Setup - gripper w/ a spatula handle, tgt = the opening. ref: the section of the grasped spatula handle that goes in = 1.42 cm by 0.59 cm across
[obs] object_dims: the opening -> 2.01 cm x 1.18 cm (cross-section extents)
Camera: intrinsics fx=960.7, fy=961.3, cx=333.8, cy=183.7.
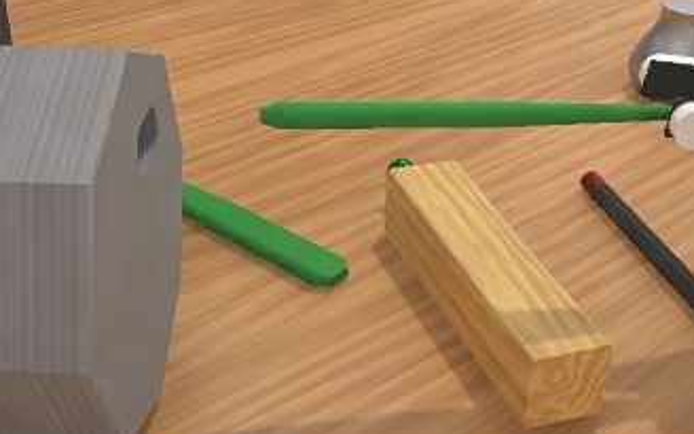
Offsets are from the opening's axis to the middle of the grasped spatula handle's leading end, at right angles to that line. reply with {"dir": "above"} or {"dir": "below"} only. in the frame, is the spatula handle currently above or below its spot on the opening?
{"dir": "above"}

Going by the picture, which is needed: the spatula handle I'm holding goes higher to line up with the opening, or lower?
lower

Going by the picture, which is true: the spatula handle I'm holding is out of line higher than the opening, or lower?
higher

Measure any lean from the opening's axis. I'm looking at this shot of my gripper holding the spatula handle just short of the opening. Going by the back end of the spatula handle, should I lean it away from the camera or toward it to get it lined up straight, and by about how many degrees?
Toward the camera, 11°

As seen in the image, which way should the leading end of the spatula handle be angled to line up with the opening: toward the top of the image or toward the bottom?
top

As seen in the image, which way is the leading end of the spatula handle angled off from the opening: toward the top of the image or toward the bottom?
bottom

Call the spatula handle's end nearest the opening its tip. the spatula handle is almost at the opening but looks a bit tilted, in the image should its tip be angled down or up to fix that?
its tip should be angled up.
